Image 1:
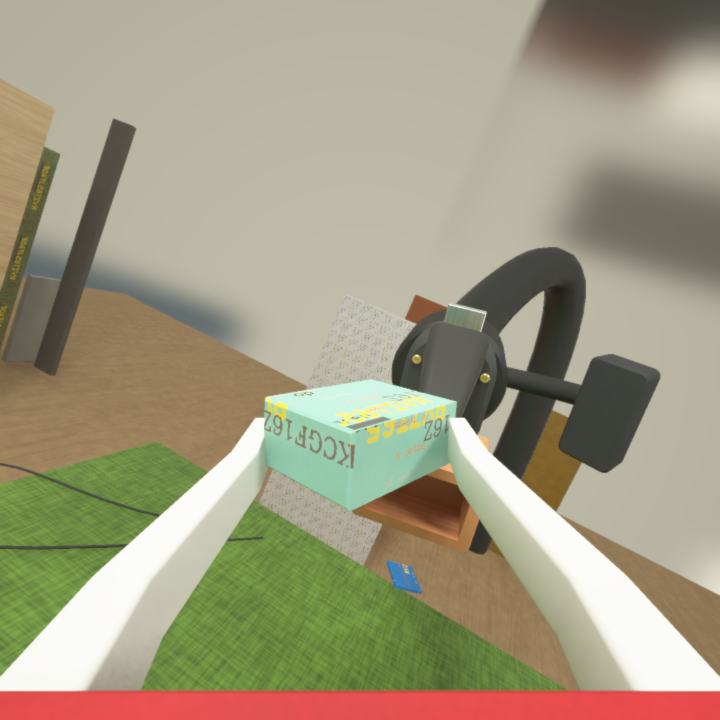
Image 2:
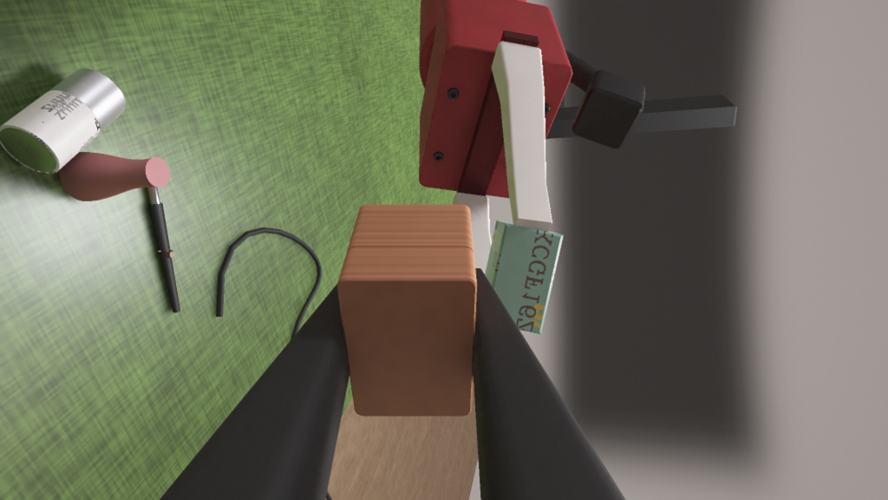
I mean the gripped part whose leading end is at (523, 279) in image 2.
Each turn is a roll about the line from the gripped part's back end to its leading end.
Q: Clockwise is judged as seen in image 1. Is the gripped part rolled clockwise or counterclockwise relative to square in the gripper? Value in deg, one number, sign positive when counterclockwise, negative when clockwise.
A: -6
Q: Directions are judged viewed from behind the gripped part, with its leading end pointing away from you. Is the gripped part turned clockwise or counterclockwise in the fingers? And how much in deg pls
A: 6° clockwise
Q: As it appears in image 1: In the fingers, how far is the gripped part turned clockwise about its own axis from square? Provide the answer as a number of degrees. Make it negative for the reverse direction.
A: 6
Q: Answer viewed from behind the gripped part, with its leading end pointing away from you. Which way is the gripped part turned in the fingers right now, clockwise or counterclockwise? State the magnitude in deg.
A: 6° clockwise
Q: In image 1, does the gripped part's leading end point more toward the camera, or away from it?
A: Away
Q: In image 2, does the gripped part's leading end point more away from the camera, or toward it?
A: Toward
